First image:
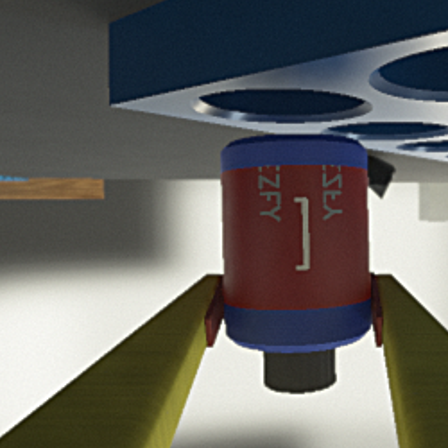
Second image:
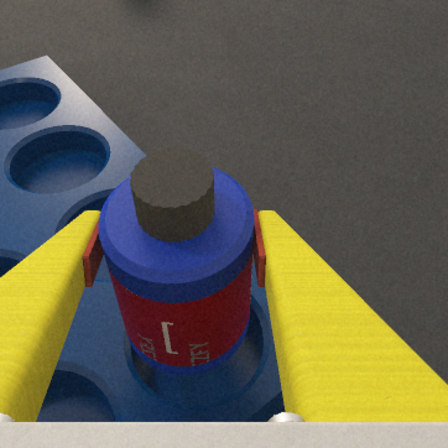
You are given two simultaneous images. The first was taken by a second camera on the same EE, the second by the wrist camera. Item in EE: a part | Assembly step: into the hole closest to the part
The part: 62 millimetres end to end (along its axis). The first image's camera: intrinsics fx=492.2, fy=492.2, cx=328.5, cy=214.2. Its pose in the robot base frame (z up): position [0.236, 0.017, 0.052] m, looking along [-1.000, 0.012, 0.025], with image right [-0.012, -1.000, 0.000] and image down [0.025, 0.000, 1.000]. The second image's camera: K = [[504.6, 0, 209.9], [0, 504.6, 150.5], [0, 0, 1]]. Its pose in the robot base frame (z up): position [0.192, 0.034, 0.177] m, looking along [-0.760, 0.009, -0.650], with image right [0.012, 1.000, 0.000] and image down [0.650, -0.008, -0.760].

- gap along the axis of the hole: 9.2 mm
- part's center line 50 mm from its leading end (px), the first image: (299, 335)
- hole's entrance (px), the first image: (283, 109)
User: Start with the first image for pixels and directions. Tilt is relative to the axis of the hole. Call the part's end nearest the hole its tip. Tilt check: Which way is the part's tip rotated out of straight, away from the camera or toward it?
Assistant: The tip is rotated 2.3° away from the camera.
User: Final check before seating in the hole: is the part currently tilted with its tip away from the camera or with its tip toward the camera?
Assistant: It is tilted with its tip 2.3° away from the camera.
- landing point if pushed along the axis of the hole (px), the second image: (188, 331)
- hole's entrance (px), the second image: (197, 334)
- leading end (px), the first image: (294, 144)
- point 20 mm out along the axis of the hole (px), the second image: (195, 298)
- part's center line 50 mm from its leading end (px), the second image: (175, 210)
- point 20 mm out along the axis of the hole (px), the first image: (283, 185)
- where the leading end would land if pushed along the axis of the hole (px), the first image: (294, 109)
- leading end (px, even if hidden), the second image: (187, 316)
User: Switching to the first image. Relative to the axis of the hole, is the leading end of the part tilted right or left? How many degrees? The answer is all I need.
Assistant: left, 1.4 deg
